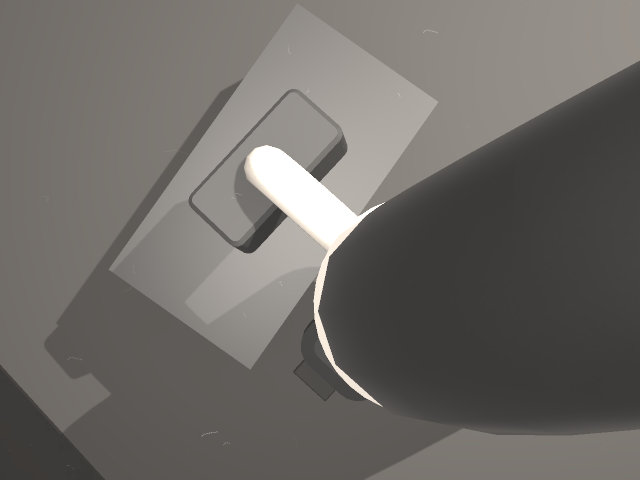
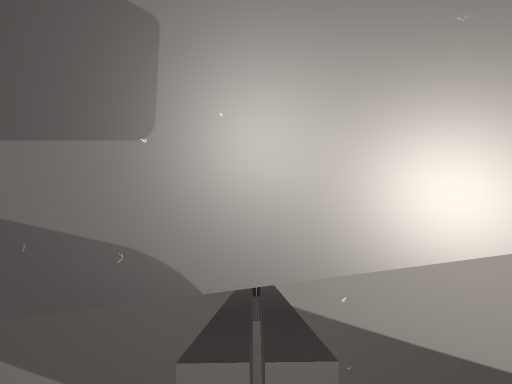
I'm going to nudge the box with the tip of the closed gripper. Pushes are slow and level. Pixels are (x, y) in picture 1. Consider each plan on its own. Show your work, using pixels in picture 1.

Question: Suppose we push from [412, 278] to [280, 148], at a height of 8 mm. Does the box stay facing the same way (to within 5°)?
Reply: Center of mass: [278, 192]
Looking along the push, its line passes 17 mm right of the center of mass.
Pushing on the right turns it counterclockwise.
Answer: No

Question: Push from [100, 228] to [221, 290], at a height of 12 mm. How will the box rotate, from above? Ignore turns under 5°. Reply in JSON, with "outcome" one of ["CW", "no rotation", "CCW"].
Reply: Center of mass: [278, 192]
Looking along the push, its line passes 53 mm right of the center of mass.
Pushing on the right turns it counterclockwise.
Answer: {"outcome": "CCW"}

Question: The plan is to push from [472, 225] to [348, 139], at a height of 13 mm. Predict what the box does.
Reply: Center of mass: [278, 192]
Looking along the push, its line passes 41 mm right of the center of mass.
Pushing on the right turns it counterclockwise.
Answer: It slides, and turns counterclockwise by about 30° (seen from above).
